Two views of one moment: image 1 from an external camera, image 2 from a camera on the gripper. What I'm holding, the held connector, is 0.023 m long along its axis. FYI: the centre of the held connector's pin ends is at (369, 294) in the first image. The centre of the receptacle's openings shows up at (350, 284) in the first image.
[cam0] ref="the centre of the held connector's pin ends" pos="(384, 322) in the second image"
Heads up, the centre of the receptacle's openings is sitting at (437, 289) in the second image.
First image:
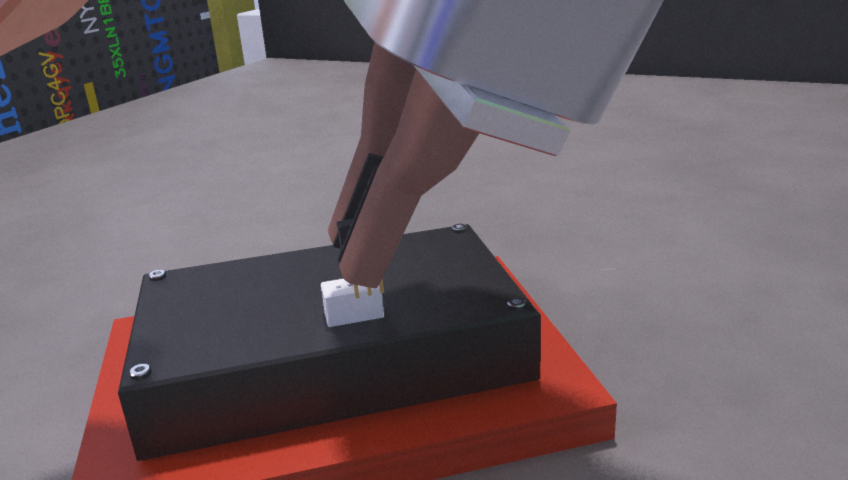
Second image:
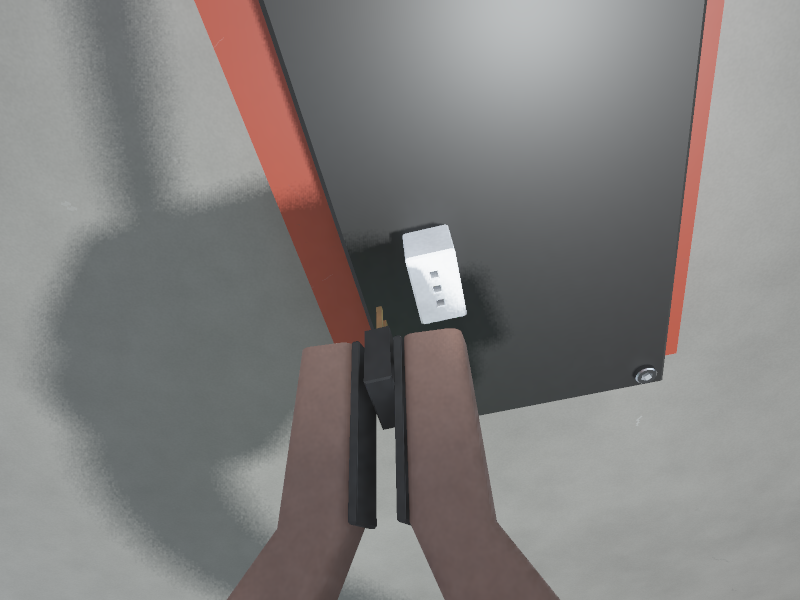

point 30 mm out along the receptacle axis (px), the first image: (339, 188)
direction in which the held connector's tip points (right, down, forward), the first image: [0.09, 0.90, 0.43]
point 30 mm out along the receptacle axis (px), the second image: (460, 404)
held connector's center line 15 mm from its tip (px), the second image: (385, 373)
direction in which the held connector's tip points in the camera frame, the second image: [-0.05, -0.55, 0.83]
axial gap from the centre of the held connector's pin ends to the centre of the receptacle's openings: 2 mm
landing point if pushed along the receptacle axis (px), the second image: (383, 316)
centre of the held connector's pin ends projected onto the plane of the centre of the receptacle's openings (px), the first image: (370, 301)

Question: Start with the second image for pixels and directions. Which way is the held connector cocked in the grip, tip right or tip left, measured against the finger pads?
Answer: left

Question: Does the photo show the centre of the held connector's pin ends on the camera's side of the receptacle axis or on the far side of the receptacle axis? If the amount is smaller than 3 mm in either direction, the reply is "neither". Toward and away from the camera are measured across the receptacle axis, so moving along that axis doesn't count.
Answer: far side

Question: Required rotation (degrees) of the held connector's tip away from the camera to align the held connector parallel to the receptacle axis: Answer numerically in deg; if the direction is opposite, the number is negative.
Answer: -2

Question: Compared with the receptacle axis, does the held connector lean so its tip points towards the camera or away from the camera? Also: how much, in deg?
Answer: 2 degrees away
